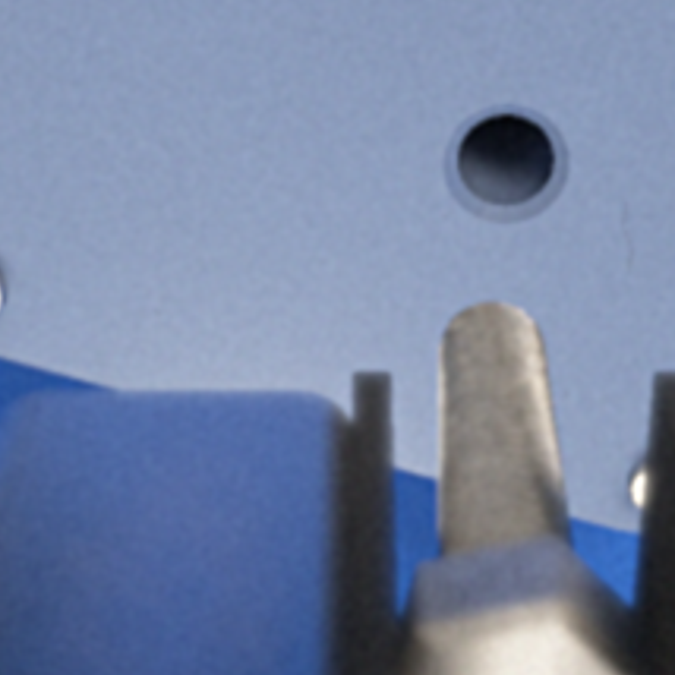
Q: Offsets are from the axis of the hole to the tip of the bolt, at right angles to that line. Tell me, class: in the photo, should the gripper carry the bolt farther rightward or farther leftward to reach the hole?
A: It should carry it farther rightward.

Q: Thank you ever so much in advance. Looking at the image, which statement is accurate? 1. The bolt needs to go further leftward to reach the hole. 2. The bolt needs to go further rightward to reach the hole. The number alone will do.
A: 2

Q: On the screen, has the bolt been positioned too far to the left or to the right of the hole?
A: It has been positioned too far to the left.

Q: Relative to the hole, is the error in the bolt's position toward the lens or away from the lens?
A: Toward the lens

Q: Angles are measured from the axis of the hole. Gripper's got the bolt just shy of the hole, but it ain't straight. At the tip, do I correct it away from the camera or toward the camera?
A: Toward

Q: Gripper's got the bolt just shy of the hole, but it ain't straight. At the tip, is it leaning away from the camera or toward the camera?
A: Away
